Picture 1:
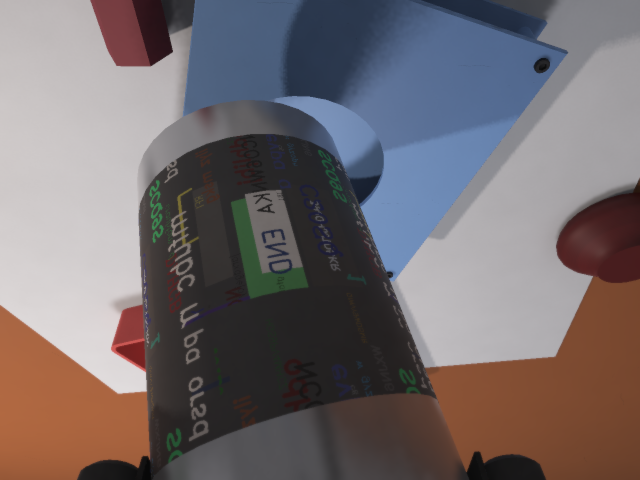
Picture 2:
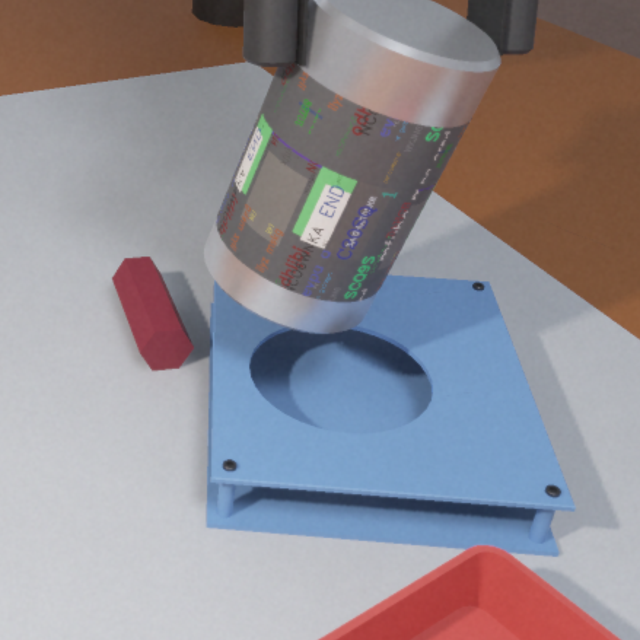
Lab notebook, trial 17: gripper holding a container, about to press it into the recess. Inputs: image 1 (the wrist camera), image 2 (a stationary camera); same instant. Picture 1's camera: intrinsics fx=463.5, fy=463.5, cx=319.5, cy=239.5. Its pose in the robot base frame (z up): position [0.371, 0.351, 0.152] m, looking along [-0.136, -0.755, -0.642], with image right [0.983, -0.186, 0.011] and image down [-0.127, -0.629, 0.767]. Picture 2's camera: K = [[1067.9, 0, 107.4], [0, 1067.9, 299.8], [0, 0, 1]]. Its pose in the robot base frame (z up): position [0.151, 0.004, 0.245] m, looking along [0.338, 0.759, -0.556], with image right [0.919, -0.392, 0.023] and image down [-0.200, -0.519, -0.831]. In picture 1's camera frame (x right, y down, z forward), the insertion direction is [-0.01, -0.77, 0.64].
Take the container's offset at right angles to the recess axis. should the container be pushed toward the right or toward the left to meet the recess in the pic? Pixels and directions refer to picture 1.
toward the right
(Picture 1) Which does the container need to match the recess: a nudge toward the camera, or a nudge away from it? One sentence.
It needs a nudge away from the camera.
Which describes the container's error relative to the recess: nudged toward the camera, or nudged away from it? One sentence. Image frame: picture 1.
It's nudged toward the camera.
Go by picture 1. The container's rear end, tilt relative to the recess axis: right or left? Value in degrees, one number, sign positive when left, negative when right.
-15
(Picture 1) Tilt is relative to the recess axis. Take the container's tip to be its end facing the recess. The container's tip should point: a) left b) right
b
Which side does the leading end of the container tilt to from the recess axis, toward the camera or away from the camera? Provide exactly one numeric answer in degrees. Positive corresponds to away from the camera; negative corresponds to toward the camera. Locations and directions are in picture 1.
-3
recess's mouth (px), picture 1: (300,169)
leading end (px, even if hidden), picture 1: (242,177)
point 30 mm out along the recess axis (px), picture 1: (298,230)
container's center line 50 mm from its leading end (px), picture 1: (275,327)
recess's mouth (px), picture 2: (340,373)
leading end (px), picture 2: (283,281)
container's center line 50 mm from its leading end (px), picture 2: (342,156)
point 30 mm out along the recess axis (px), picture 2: (353,301)
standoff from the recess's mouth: 26.7 mm
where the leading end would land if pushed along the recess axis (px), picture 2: (275,344)
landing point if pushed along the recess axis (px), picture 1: (249,124)
